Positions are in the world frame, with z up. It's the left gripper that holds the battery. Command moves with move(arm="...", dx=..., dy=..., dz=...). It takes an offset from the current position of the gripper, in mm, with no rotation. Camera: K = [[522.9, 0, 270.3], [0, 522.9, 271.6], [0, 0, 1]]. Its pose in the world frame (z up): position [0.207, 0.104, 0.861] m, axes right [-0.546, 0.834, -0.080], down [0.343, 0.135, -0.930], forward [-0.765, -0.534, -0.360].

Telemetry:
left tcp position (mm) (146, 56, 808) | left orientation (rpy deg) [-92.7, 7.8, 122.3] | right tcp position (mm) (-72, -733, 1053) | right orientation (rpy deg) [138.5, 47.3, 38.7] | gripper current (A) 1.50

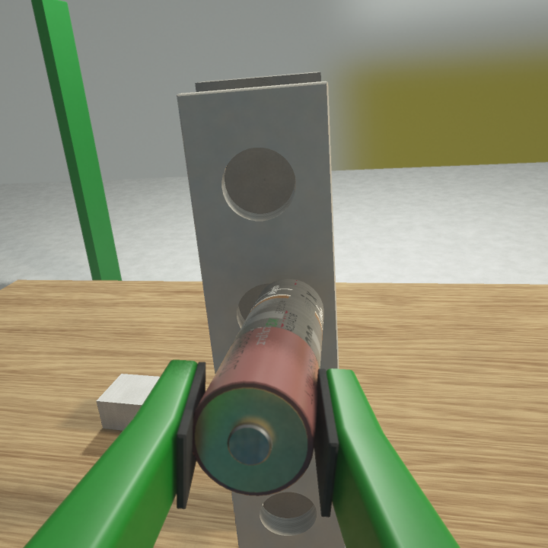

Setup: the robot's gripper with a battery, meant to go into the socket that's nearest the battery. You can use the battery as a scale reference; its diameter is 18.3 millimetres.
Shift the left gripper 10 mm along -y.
move(arm="left", dx=0, dy=-10, dz=0)

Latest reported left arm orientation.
[-92.7, 7.8, 122.3]
